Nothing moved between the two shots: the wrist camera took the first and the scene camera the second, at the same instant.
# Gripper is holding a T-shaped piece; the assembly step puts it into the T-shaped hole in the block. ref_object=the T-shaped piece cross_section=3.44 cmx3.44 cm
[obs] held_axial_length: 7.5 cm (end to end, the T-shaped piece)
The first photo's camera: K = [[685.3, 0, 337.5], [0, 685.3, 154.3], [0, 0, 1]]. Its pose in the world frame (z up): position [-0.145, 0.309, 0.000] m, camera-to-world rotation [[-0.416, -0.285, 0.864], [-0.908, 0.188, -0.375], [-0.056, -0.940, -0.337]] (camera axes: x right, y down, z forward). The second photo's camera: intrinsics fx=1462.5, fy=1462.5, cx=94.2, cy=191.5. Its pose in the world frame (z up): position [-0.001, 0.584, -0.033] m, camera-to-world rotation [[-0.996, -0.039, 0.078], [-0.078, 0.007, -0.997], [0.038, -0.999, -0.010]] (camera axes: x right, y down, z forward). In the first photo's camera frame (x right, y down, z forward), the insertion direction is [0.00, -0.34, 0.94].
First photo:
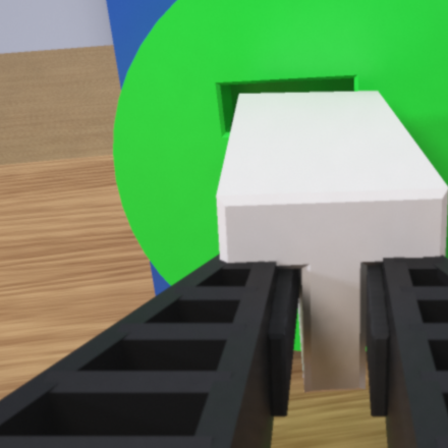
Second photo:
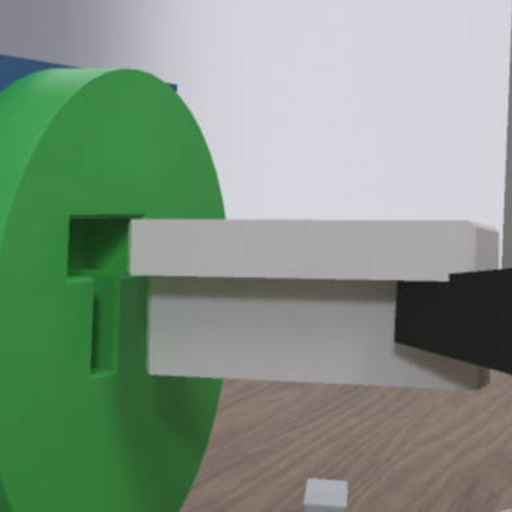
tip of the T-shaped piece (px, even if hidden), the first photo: (309, 157)
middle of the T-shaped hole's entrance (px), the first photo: (291, 146)
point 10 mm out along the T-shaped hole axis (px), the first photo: (289, 158)
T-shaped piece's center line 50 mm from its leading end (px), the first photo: (323, 235)
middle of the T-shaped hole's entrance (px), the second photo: (107, 295)
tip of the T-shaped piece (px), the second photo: (153, 297)
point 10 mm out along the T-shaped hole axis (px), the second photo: (145, 298)
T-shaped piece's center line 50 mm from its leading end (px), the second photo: (370, 303)
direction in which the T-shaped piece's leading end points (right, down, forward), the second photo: [-0.92, 0.00, 0.40]
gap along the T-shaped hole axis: 9.3 mm
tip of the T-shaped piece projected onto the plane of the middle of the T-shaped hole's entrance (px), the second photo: (117, 294)
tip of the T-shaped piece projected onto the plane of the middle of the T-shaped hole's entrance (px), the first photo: (311, 145)
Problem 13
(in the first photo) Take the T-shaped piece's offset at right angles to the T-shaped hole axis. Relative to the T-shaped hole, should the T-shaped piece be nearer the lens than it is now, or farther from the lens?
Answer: Farther
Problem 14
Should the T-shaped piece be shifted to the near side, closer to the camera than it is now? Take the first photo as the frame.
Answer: No
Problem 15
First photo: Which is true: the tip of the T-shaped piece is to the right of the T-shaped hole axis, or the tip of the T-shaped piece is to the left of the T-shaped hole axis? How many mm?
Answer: right, 5.1 mm
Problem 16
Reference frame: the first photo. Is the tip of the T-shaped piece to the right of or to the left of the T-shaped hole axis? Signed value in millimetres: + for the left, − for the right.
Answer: -5.1
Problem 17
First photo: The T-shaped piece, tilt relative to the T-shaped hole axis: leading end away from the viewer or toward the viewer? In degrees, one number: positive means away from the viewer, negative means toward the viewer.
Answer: 4
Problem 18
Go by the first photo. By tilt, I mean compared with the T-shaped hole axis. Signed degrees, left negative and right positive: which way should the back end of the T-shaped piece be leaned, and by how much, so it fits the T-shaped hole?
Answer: -5°
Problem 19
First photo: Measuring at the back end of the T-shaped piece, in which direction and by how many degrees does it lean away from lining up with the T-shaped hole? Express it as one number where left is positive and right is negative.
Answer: -5°
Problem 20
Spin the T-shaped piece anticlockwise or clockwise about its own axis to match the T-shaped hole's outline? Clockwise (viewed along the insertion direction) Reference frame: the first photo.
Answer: anticlockwise
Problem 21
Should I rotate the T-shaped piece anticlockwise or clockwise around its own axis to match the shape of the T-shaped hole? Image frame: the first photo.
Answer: anticlockwise
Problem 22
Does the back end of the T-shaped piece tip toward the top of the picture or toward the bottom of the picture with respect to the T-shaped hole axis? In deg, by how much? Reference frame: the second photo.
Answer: up, 3 deg
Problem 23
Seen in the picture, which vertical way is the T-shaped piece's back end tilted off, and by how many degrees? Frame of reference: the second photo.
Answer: Up, 3°
